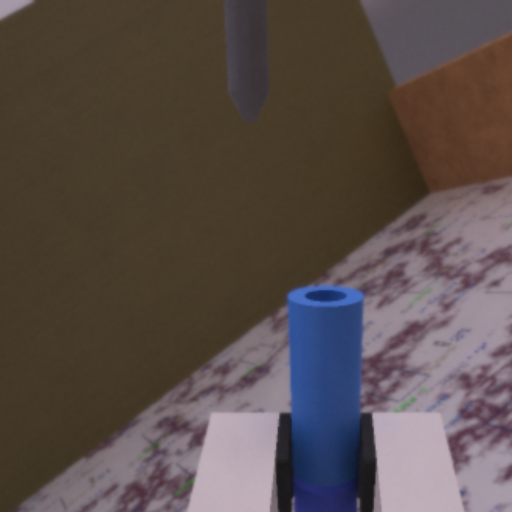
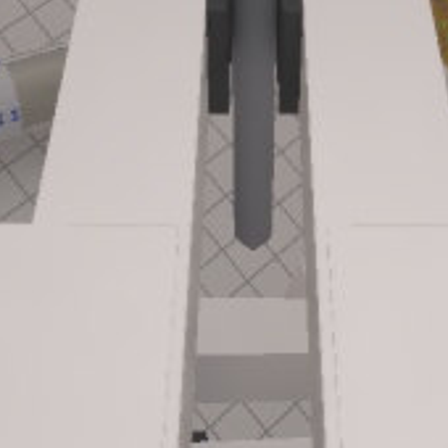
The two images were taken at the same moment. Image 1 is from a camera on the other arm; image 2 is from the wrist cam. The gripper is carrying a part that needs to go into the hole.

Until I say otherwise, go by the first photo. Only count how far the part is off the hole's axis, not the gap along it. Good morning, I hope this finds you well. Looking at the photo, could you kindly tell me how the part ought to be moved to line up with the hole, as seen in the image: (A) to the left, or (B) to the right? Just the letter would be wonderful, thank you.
B
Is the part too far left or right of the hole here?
left
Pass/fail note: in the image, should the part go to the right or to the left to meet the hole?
To the right
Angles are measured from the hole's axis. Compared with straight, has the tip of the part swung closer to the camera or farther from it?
closer
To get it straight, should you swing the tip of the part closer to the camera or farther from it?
farther
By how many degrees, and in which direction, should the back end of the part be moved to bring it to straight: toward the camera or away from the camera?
8°, toward the camera
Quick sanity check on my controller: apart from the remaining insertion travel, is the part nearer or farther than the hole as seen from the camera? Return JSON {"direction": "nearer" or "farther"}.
{"direction": "nearer"}
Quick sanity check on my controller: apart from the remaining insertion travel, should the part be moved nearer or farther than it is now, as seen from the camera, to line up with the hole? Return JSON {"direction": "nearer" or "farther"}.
{"direction": "farther"}
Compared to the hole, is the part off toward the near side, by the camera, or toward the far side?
Toward the near side, 12.4 mm.
